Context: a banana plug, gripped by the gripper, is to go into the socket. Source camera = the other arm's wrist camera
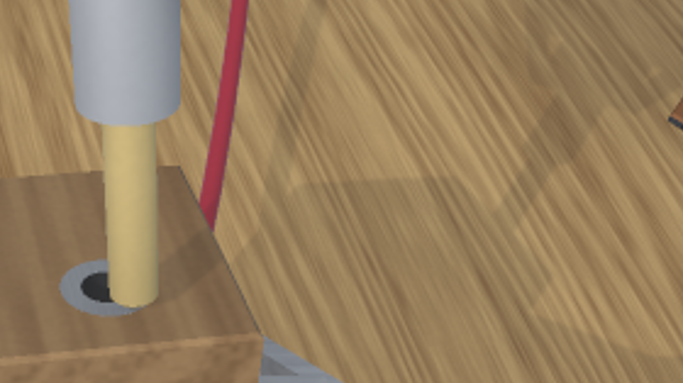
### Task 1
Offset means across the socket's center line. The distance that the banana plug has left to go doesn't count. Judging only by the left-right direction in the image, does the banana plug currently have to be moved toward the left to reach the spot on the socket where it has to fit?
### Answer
Yes
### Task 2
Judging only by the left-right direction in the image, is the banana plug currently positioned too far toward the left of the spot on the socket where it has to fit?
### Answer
No
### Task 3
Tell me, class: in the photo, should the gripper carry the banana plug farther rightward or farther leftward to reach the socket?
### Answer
It should carry it farther leftward.
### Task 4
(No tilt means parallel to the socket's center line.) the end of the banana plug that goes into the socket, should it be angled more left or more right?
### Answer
left
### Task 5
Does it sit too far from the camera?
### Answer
No.
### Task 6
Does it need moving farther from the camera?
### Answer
Yes.
